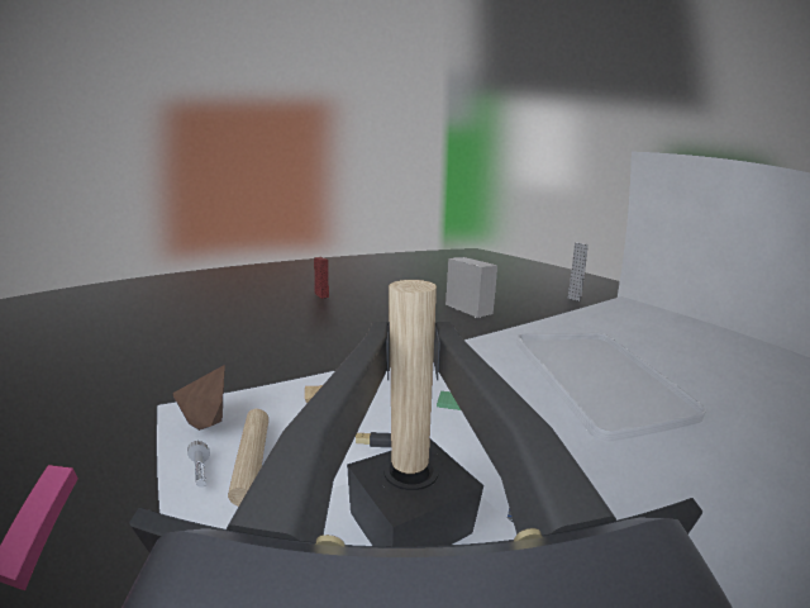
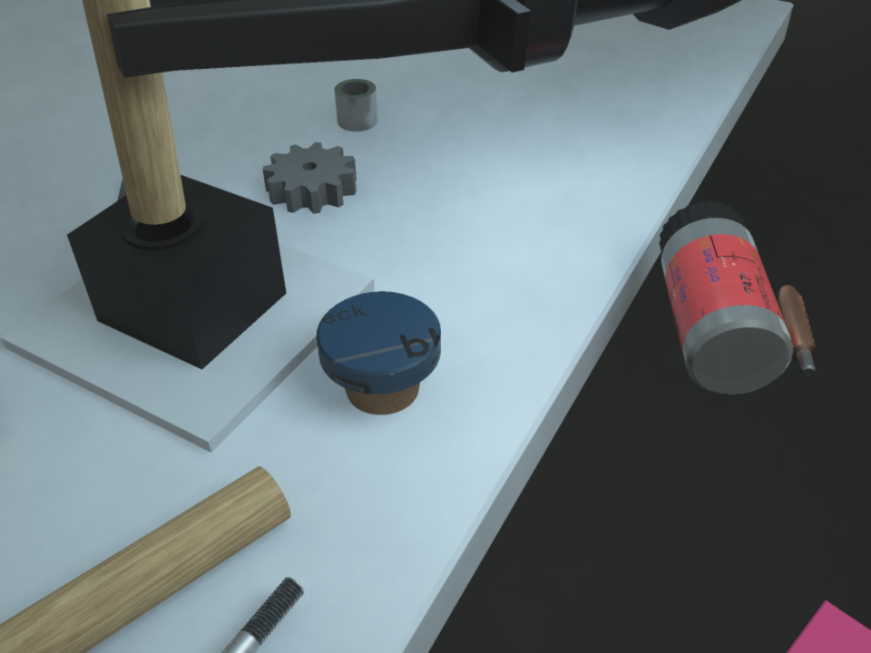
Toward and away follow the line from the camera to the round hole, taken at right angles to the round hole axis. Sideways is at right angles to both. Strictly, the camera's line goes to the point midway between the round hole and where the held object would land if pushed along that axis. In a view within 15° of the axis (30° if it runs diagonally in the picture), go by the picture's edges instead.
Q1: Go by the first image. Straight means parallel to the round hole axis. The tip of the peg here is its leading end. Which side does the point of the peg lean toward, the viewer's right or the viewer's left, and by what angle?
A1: The viewer's right, 2°
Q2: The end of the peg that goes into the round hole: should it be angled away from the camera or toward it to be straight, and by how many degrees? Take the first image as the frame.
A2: Toward the camera, 3°
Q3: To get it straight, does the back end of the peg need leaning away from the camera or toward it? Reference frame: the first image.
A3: Away from the camera
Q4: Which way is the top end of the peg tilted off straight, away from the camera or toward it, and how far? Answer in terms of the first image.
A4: Toward the camera, 3 degrees
